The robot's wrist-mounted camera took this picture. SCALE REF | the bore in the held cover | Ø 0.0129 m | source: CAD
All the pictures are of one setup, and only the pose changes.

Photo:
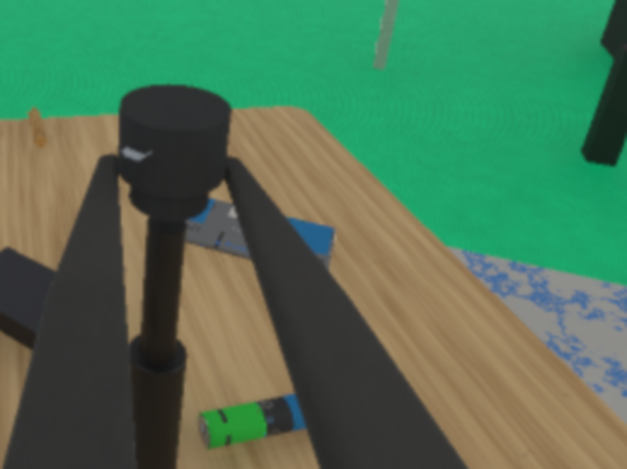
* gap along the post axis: 8.5 mm

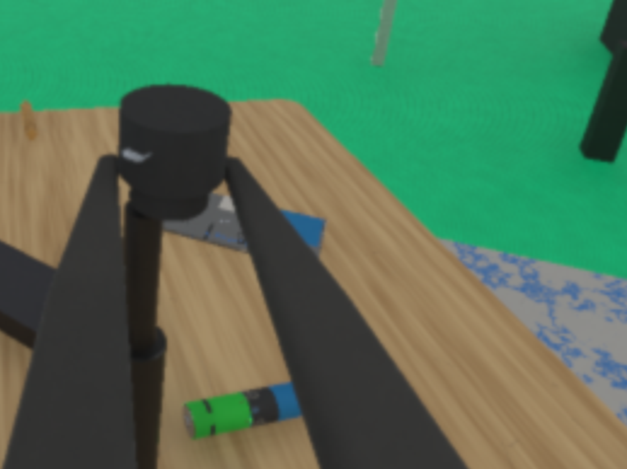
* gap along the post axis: 2.6 mm

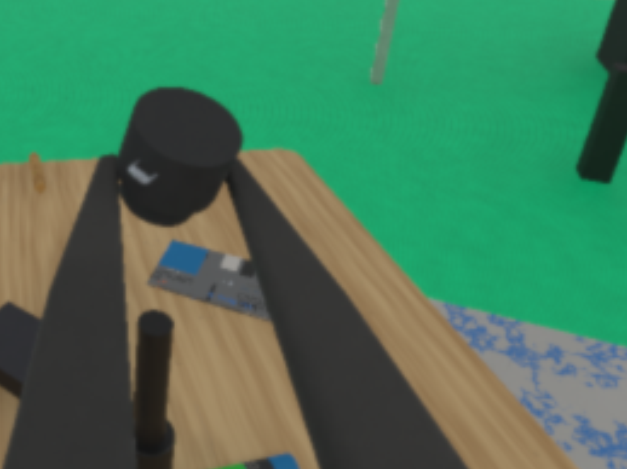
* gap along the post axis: 48.3 mm

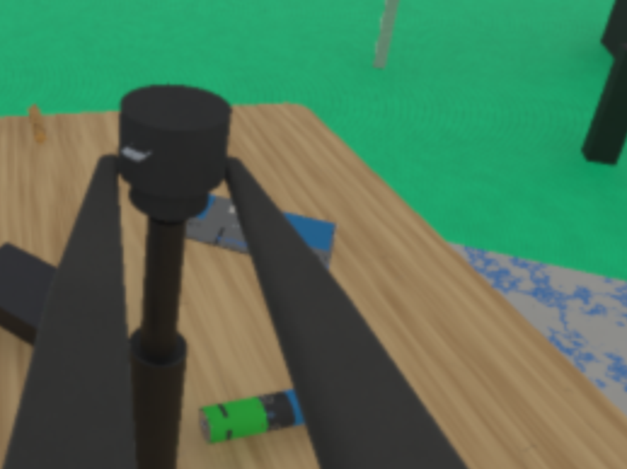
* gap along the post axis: 5.2 mm

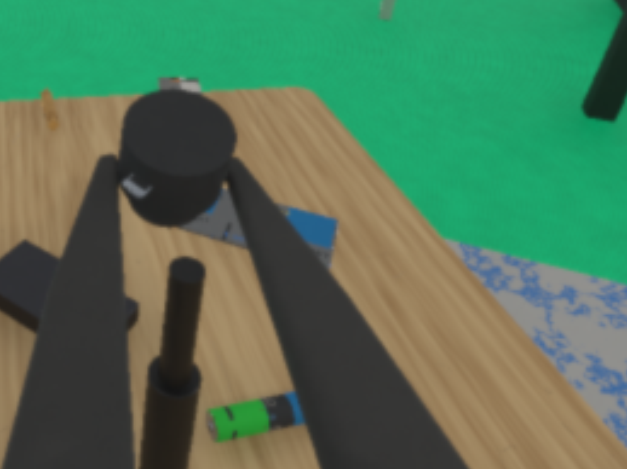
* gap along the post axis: 29.5 mm

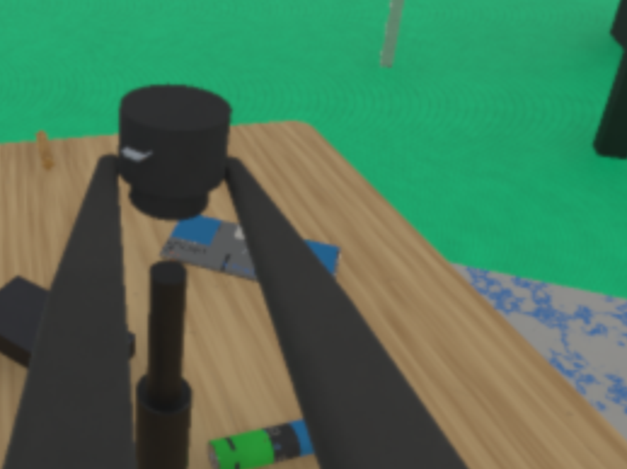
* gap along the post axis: 27.5 mm

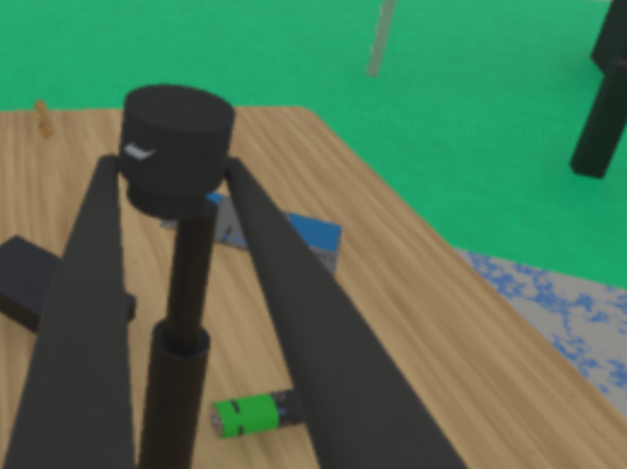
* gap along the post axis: 3.2 mm

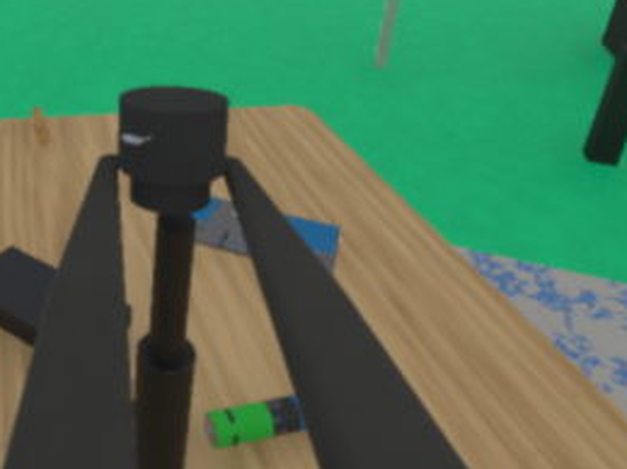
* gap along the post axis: 8.1 mm
